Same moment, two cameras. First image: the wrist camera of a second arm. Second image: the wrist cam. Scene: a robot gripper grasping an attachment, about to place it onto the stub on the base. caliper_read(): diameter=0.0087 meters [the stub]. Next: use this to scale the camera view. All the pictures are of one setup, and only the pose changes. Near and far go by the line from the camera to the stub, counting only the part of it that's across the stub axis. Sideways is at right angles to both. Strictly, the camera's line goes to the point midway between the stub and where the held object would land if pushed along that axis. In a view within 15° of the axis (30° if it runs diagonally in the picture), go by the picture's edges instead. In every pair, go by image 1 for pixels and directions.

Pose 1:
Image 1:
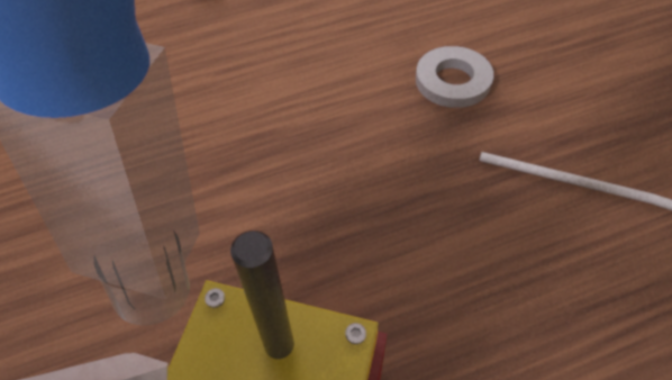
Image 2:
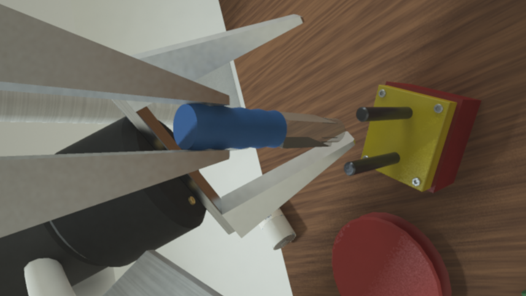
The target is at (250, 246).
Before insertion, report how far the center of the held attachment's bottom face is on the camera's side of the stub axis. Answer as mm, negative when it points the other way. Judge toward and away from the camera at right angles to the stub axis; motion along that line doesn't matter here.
0.1
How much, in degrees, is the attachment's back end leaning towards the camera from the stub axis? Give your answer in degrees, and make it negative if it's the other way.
-1
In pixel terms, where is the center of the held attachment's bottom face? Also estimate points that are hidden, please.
(151, 290)
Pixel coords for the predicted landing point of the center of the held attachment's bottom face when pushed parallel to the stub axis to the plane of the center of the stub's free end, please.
(152, 293)
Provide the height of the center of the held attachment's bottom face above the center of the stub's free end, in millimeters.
1.0

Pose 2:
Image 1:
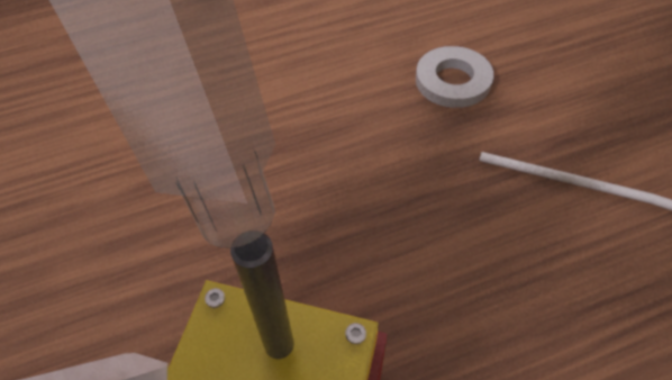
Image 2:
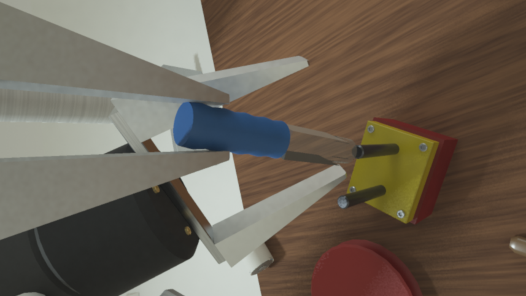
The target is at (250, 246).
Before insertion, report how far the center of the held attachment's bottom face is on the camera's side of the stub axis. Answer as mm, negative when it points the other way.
-1.2
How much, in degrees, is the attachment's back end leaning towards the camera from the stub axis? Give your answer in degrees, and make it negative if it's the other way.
-9
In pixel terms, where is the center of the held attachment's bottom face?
(237, 217)
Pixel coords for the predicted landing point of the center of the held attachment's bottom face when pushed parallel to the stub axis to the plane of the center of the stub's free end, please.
(244, 242)
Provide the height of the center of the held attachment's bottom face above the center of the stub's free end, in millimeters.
9.7

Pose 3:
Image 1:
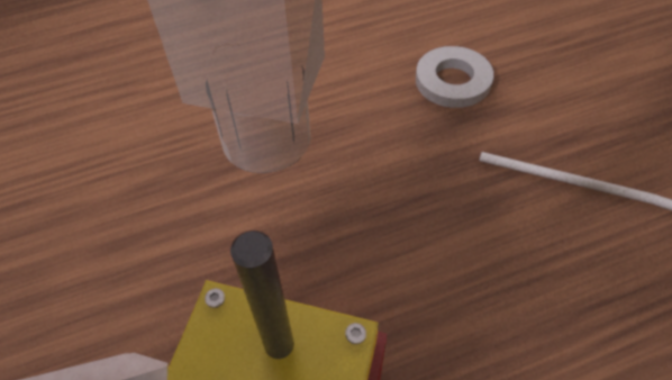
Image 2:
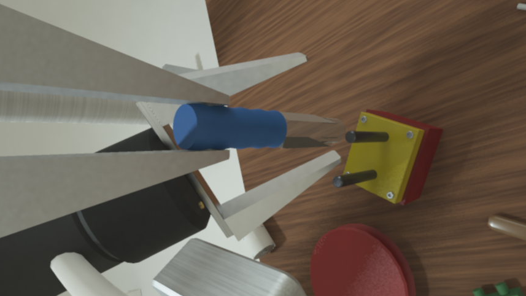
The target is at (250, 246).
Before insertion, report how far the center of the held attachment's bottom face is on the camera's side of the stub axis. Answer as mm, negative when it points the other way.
-2.6
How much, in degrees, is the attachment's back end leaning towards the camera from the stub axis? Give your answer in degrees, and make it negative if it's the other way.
0
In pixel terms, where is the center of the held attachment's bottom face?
(266, 138)
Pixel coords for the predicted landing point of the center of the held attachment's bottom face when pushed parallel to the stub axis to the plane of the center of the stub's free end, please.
(282, 227)
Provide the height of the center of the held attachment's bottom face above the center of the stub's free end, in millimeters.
28.1

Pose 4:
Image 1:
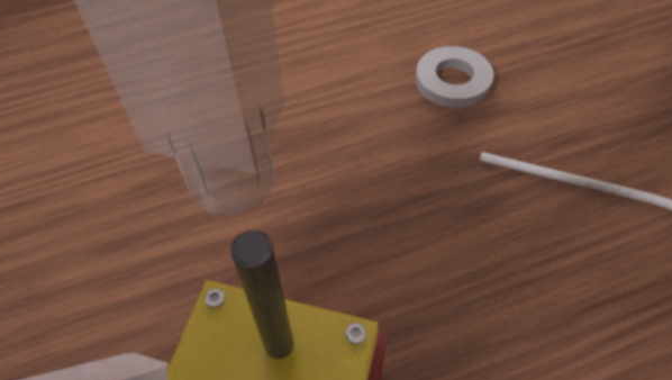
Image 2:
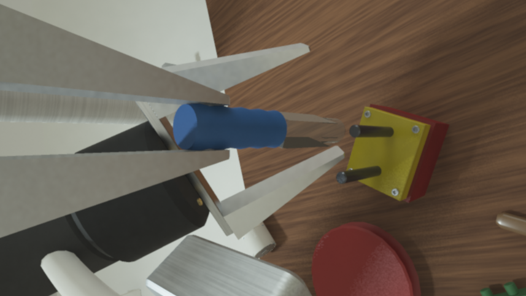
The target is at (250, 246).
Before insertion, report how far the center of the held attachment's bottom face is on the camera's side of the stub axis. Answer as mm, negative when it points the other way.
0.0
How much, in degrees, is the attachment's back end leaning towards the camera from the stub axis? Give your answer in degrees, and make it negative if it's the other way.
0
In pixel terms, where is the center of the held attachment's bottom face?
(231, 179)
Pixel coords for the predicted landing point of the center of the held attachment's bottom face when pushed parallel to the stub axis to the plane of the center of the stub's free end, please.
(250, 246)
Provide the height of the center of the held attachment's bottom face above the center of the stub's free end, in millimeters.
22.8

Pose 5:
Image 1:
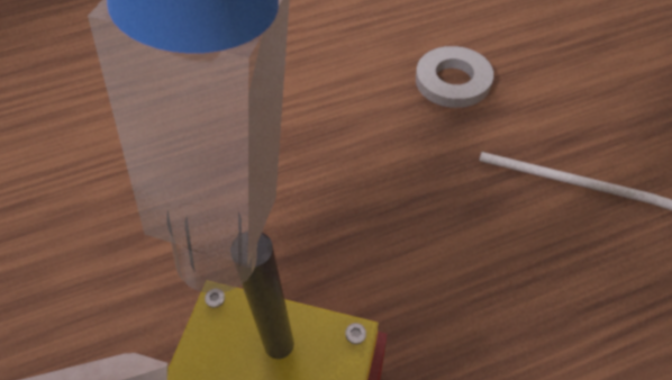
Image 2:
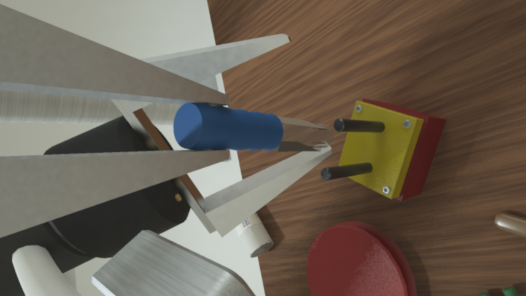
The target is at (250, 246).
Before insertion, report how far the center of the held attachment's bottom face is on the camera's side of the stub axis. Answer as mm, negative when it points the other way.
5.2
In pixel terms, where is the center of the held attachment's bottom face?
(216, 257)
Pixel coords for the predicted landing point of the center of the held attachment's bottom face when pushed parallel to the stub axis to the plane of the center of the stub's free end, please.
(225, 279)
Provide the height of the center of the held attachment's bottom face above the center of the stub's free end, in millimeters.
9.0
